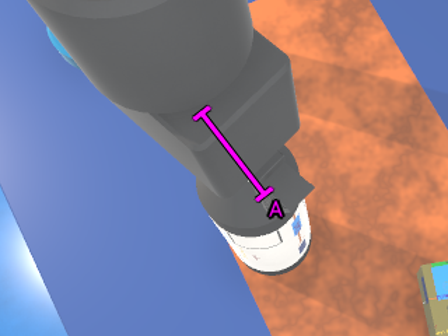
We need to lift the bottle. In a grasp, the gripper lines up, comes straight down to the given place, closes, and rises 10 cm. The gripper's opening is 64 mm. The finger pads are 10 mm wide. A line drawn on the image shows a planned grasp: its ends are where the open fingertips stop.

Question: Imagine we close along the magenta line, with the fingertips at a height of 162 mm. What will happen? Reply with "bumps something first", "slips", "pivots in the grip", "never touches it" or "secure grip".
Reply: secure grip
